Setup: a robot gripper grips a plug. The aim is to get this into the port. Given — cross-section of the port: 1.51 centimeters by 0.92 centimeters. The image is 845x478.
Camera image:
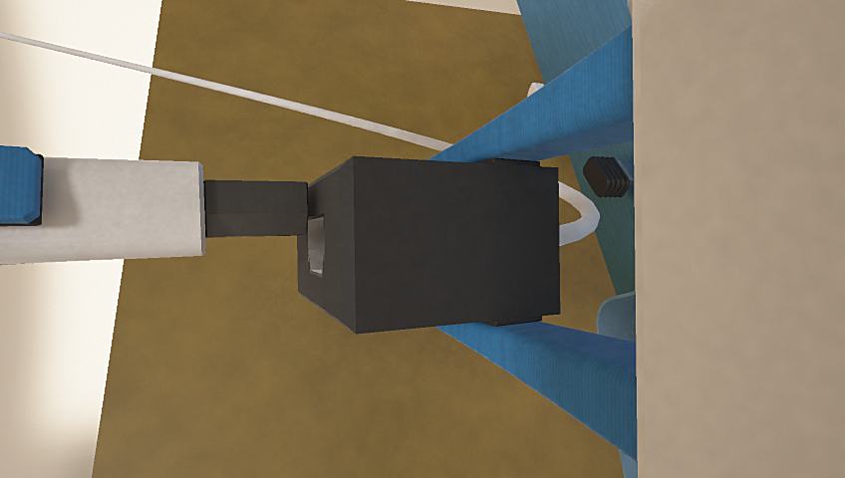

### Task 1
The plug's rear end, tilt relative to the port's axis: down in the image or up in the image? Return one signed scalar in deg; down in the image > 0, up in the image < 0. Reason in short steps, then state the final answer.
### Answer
Leading end at [300, 210]
30 mm back along its center line: [100, 212]
If it were straight, that would be at [101, 209]
The difference has a component of 3.4 px down in the image
At about 6.54 px/mm, that's 3.4 / 6.54 = 0.5 mm
Its rear end leans asin(0.5 / 30) = 1° that way, so its leading end points up in the image
Final answer: 1

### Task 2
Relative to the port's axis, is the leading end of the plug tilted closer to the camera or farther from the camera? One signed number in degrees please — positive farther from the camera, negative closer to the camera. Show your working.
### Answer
If it were straight, the plug would be seen about 81° from end-on
It's seen about 80° from end-on
Its rear end leans 81 - 80 = 1° closer to the camera, so its leading end points farther from the camera
Final answer: 1

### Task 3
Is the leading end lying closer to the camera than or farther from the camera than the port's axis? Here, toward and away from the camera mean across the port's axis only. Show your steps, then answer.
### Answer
Leading end at [300, 210], port at [315, 245]
Gap along the axis ≈ 1.9 mm
Pushed straight in, it lands at [311, 210]
Its miss has a component of 3.6 px farther from the camera
Scale that way ≈ 1.01 px/mm
Offset = 3.6 / 1.01 = 3.6 mm
Final answer: farther
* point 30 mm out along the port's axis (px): [111, 249]
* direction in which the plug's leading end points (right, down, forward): [0.91, -0.03, 0.42]
